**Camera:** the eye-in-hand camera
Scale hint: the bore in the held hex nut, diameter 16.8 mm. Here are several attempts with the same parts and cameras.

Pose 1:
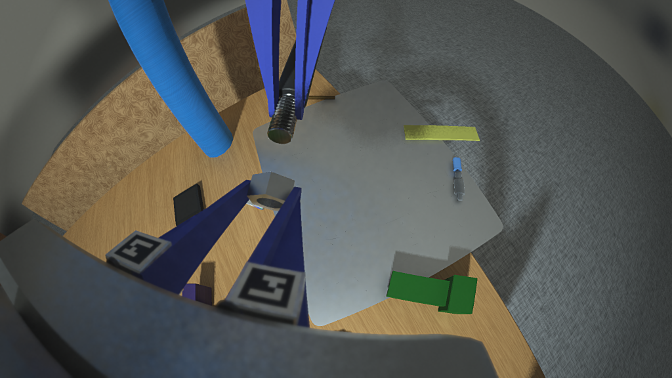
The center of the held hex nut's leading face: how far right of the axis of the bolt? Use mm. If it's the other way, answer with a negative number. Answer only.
4.0

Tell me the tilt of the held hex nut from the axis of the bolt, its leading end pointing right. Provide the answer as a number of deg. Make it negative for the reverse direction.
1

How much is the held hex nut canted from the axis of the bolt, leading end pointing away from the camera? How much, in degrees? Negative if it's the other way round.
-1

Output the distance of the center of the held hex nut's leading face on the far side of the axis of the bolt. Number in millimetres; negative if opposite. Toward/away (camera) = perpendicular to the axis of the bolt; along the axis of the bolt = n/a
14.2

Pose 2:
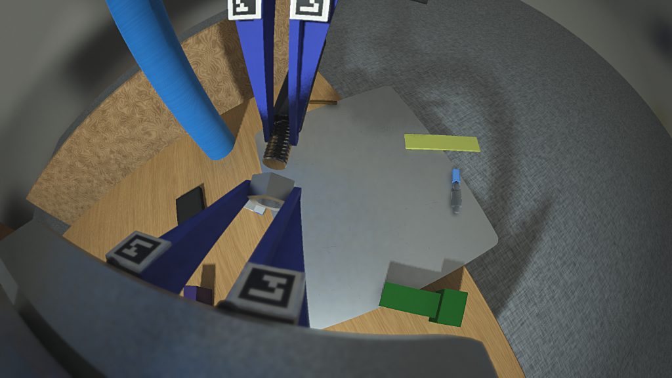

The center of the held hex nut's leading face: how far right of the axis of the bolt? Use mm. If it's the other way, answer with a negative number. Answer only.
3.5

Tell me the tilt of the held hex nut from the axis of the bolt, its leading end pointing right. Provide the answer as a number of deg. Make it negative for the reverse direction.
0

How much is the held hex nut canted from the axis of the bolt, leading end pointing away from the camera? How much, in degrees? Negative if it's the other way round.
-1

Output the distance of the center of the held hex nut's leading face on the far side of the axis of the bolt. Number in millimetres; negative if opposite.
1.6

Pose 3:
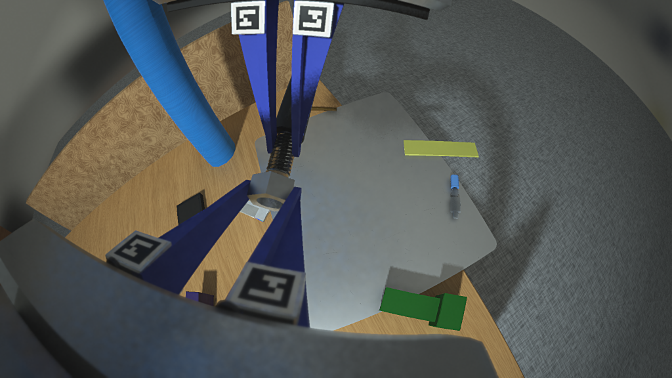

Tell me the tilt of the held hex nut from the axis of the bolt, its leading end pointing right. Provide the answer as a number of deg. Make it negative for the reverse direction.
0

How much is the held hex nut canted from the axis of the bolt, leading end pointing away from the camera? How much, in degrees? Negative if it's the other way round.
1

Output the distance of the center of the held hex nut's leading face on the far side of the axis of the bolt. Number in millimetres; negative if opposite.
-3.5
